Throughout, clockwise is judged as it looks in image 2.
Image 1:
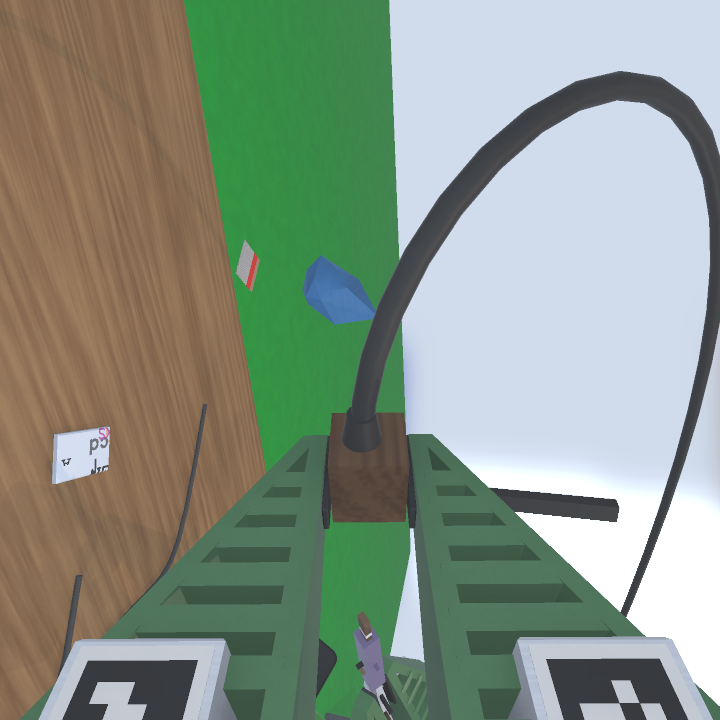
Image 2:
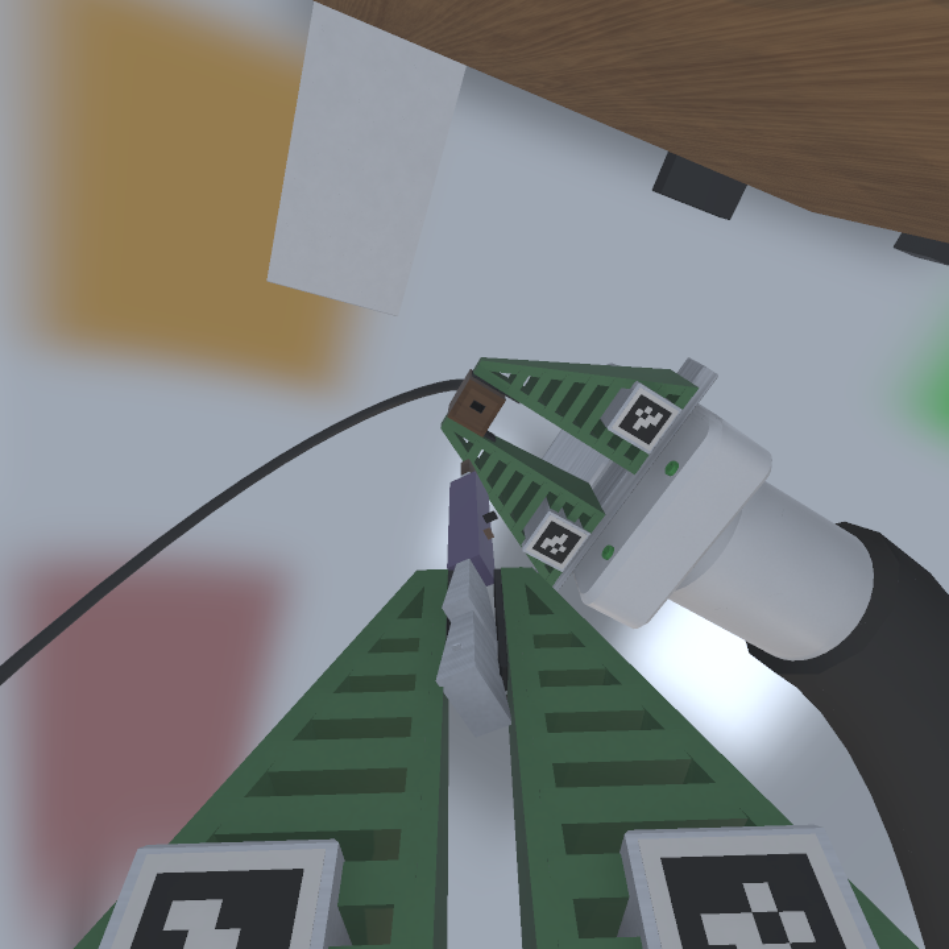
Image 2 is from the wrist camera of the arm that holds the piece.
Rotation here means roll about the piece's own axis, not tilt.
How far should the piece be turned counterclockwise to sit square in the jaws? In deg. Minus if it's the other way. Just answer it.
-24.8
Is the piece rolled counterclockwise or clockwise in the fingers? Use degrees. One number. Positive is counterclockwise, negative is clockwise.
24.8
